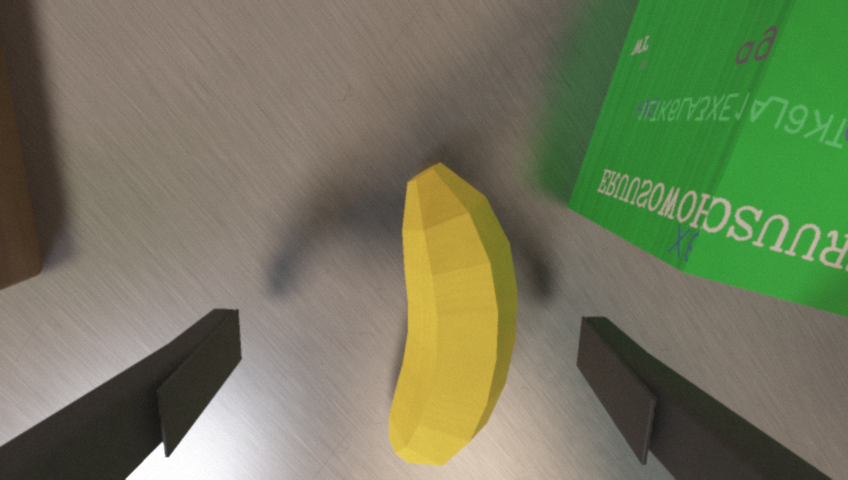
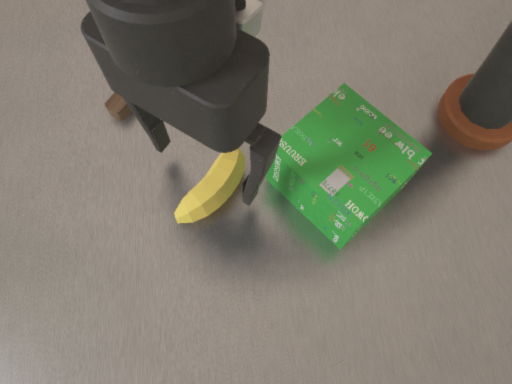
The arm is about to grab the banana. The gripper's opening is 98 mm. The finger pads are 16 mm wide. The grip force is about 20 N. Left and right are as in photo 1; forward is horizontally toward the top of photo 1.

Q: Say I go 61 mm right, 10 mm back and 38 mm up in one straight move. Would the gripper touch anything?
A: No.
